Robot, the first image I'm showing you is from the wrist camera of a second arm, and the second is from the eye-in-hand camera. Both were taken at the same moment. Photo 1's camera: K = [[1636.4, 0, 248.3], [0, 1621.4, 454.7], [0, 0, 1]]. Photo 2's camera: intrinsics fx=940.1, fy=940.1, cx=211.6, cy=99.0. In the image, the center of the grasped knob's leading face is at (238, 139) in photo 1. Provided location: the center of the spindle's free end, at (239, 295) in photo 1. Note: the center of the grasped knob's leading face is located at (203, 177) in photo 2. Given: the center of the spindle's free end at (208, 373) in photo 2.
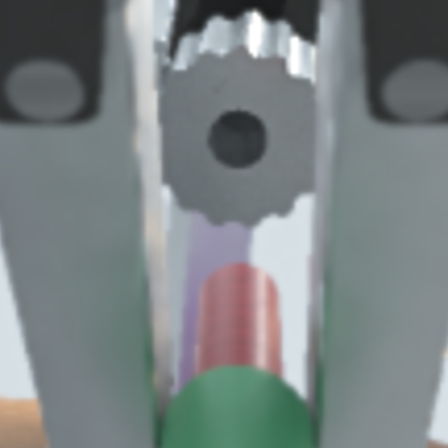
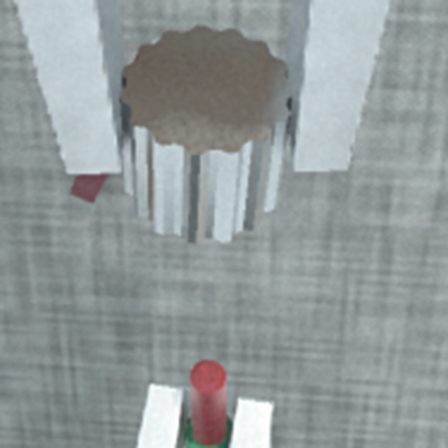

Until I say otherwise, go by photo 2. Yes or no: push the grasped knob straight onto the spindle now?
No. Swing the grasped knob's rear end 2° left, pivoting on its leading end. Move the grasped knob 0.002 m closer to the camera. Then slide it straight on.
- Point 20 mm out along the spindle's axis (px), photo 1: (240, 232)
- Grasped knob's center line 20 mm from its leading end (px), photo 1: (244, 104)
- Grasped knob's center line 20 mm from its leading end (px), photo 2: (206, 97)
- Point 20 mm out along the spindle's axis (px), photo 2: (207, 328)
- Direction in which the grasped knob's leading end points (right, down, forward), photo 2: [-0.04, 0.66, 0.75]
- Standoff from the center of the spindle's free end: 0.067 m
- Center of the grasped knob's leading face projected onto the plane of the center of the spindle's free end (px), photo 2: (207, 362)
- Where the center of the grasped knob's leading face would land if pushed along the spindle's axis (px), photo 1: (234, 317)

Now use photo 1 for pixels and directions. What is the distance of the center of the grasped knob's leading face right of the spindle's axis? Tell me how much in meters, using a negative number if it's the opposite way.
-0.001
